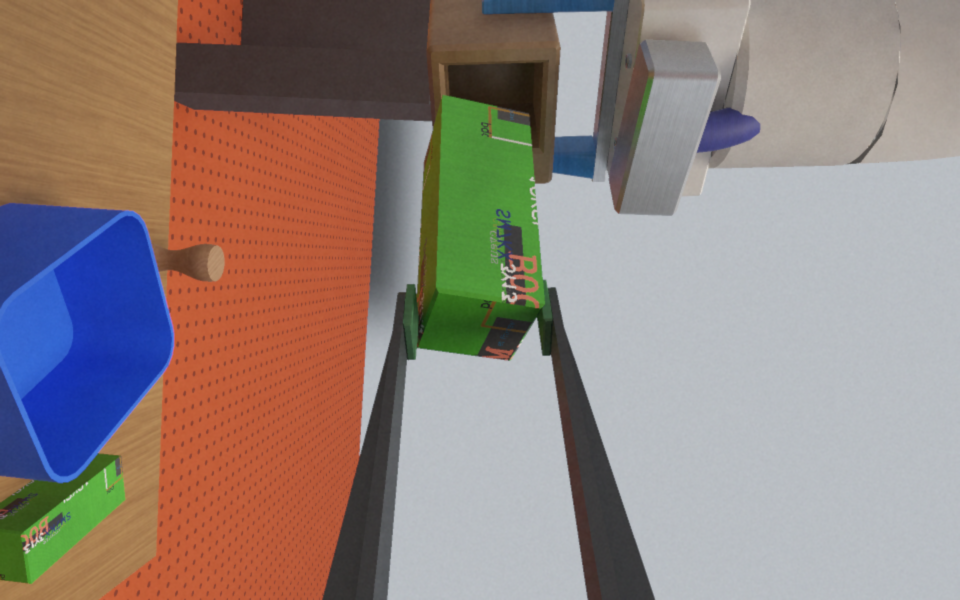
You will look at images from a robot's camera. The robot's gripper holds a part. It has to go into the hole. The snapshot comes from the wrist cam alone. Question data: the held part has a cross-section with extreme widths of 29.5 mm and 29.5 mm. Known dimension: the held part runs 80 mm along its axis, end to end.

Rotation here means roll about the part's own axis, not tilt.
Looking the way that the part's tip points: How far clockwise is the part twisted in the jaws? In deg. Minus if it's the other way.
+16.4
